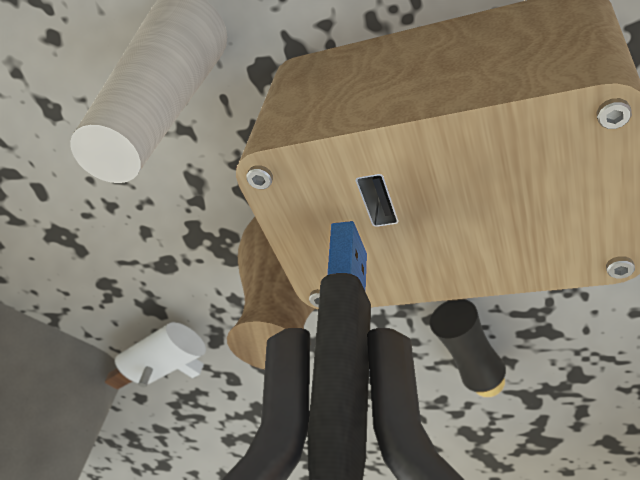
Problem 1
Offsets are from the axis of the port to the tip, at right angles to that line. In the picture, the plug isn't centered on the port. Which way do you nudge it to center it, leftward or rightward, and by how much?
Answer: Rightward, 4.2 mm
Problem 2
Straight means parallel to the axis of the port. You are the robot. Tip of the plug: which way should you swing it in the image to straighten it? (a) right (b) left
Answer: a
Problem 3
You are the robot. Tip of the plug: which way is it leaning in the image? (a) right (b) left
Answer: b
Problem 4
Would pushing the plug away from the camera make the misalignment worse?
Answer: Yes
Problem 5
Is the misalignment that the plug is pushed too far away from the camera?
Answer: Yes
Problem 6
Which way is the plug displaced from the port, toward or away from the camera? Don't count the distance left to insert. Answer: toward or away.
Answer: away
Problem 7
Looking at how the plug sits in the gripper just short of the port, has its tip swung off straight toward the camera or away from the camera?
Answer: Its tip has swung 12° toward the camera.
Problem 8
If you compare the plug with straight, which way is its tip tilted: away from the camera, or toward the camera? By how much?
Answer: Toward the camera, 12 degrees
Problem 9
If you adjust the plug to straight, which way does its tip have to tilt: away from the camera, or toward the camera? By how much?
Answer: Away from the camera, 12 degrees
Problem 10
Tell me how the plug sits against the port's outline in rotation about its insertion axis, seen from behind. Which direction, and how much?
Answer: Clockwise, 5 degrees
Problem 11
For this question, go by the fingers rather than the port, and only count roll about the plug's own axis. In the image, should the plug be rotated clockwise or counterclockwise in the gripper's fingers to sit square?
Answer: clockwise
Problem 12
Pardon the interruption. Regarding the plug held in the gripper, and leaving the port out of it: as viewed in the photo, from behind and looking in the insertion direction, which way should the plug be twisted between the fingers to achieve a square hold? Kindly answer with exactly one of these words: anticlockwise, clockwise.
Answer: clockwise
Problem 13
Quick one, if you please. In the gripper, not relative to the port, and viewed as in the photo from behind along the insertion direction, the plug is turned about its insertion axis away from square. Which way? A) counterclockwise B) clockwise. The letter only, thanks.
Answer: A
